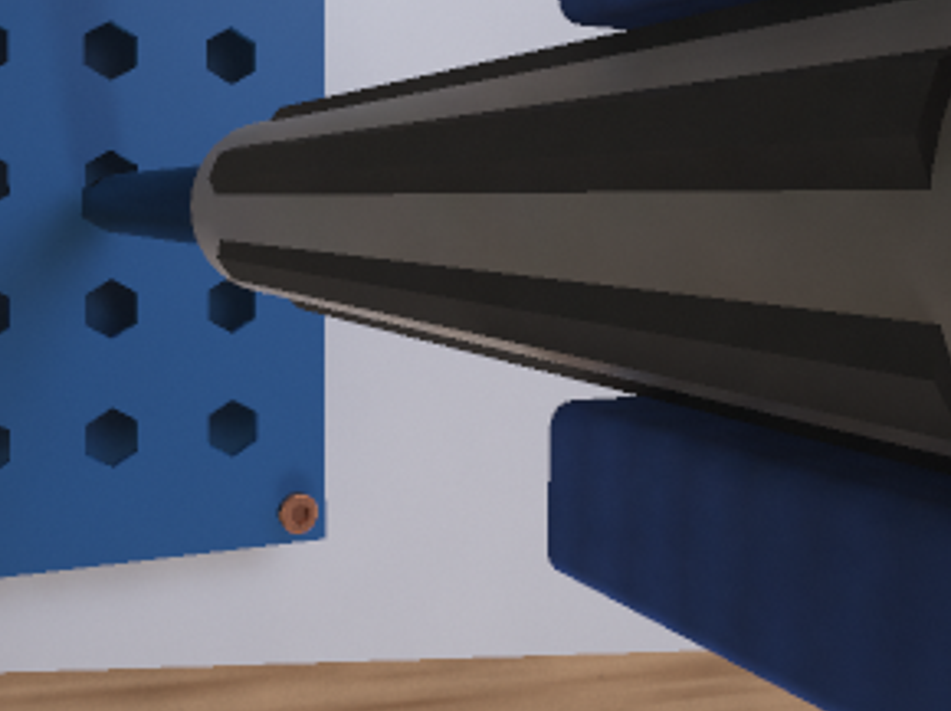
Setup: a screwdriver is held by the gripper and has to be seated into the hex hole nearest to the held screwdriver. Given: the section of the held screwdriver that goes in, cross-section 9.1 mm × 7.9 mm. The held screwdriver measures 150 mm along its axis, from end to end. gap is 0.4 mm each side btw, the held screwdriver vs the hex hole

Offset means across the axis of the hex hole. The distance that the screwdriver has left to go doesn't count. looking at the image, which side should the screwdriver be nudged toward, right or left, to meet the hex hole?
right
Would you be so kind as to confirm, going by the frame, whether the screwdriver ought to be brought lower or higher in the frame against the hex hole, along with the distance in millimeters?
Higher, 3.8 mm
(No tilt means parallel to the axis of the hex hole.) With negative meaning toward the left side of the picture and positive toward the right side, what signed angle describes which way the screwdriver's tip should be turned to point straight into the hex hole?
+3°
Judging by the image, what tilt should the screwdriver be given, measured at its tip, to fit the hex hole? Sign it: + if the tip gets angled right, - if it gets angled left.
3°
